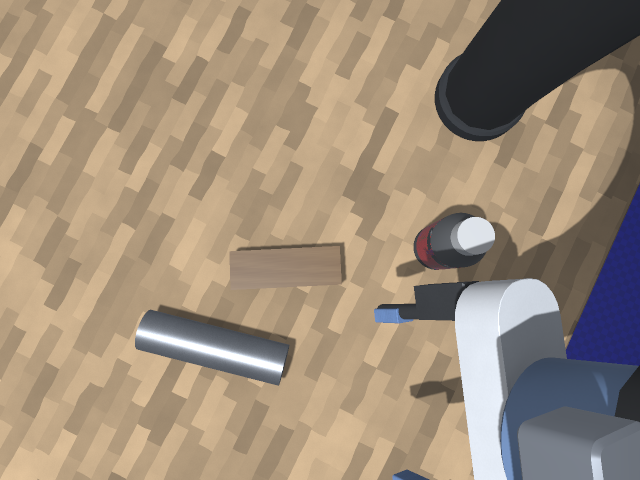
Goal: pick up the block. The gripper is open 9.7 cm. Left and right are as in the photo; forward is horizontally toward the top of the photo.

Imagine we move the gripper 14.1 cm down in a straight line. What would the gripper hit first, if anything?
Nothing
